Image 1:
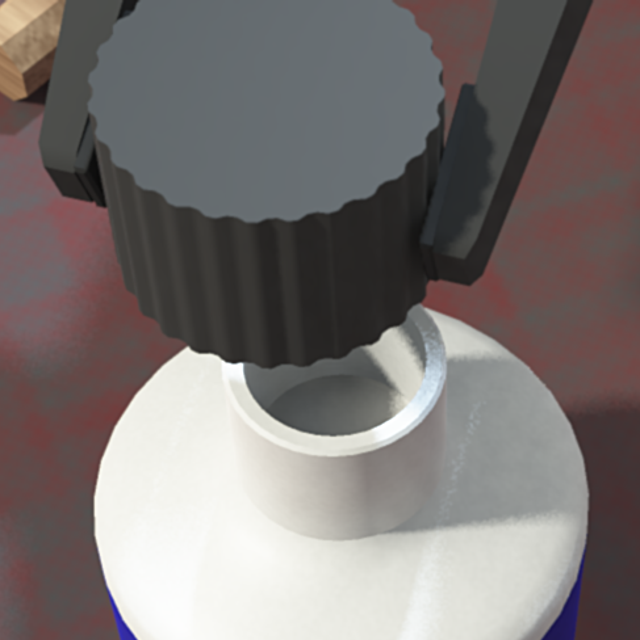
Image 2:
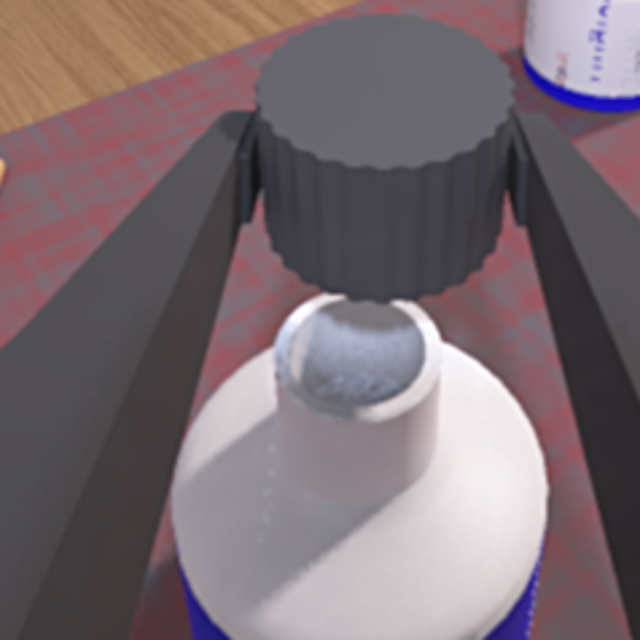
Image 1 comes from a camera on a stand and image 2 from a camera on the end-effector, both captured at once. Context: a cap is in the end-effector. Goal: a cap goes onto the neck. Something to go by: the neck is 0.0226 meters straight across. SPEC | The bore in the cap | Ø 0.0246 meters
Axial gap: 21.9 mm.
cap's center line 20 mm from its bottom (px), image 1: (267, 86)
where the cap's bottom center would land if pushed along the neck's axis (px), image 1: (293, 372)
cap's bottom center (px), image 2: (383, 212)
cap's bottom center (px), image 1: (281, 237)
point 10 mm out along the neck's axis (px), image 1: (330, 300)
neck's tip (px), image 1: (334, 359)
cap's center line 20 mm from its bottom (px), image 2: (384, 83)
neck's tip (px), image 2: (357, 349)
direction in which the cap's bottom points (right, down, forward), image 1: [-0.06, 0.55, 0.84]

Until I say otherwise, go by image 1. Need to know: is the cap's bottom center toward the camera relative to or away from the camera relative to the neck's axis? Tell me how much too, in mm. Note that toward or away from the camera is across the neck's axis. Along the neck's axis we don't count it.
toward, 1.2 mm

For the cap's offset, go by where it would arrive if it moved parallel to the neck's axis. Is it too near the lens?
Yes
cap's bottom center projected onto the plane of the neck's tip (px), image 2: (383, 333)
